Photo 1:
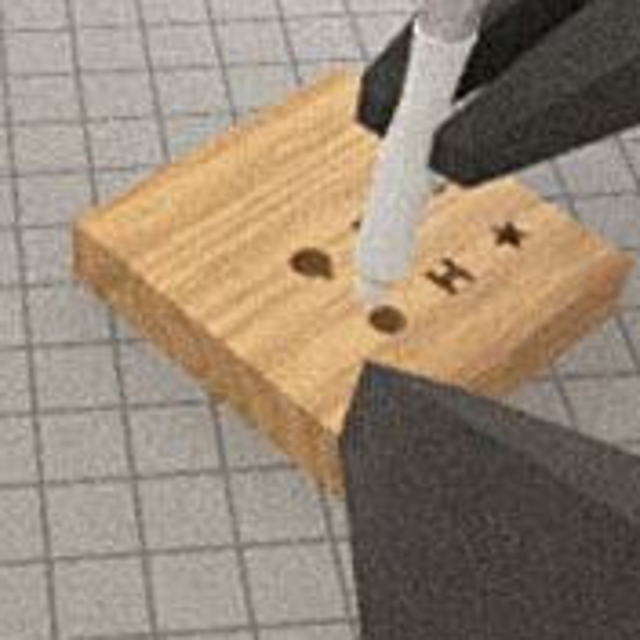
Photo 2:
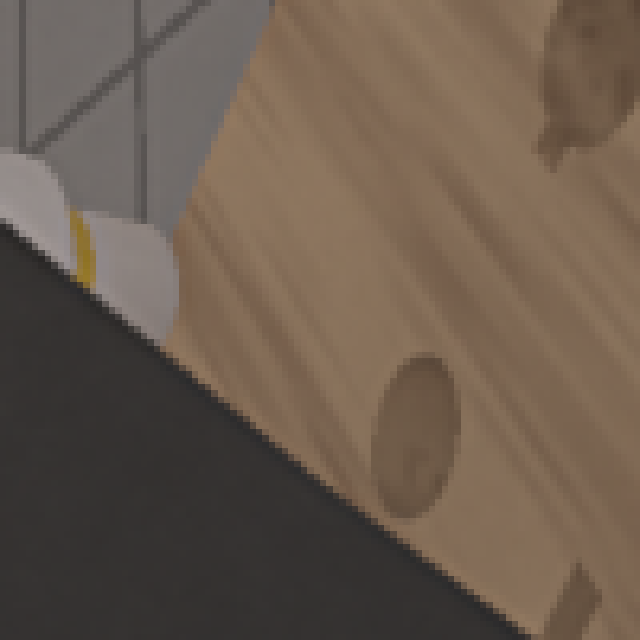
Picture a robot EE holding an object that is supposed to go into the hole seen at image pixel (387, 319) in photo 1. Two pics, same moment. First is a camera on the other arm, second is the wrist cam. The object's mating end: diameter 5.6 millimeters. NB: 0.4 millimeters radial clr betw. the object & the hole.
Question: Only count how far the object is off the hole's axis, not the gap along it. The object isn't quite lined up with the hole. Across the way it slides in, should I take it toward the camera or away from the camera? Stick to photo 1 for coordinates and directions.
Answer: away
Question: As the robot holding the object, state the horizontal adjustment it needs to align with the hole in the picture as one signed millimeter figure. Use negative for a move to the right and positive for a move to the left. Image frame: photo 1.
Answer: -3.1 mm
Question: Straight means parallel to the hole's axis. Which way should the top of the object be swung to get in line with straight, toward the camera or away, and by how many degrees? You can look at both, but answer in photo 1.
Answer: Toward the camera, 8°
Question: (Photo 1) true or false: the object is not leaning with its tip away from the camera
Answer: true
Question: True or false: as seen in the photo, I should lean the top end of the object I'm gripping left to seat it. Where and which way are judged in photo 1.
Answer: True
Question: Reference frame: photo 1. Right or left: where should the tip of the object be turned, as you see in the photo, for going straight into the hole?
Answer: right
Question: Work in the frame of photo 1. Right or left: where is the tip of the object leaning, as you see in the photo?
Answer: left
